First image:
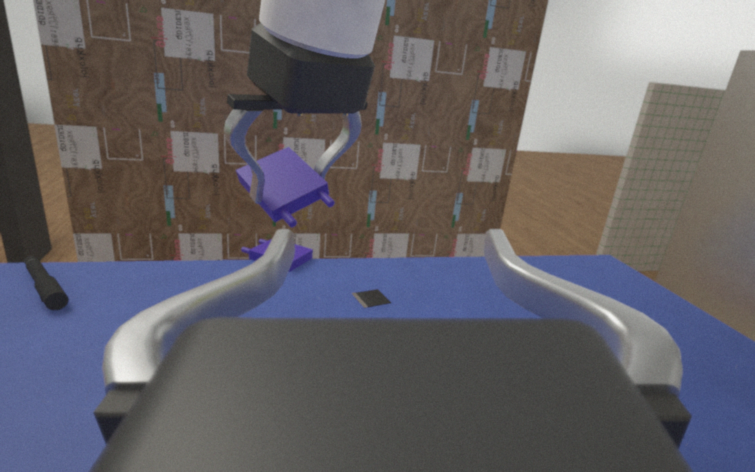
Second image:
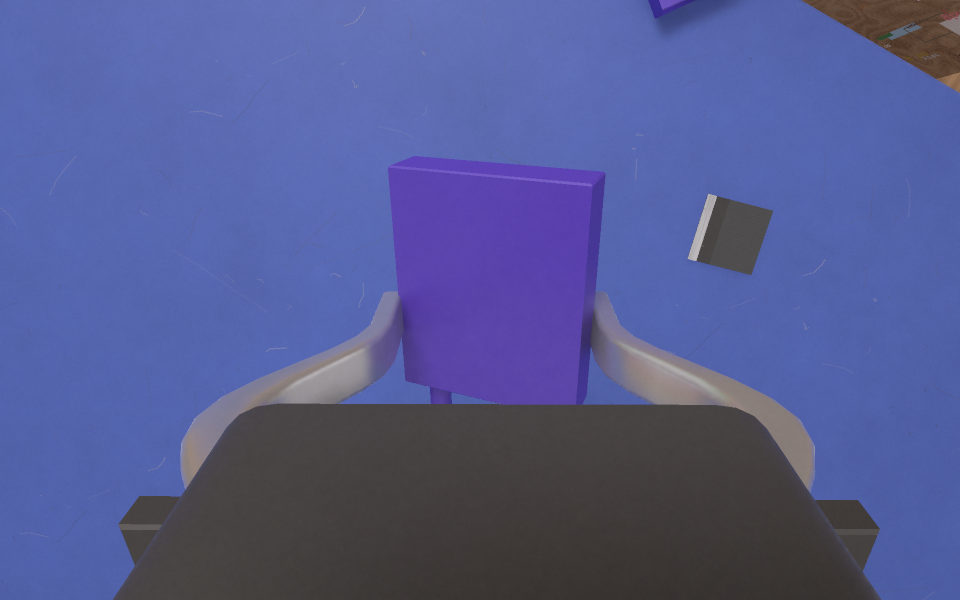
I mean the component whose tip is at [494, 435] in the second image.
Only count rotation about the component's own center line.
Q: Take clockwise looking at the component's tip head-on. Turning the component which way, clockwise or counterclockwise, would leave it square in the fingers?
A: Clockwise
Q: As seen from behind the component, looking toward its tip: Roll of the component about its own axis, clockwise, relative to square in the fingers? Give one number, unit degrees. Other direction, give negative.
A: +22
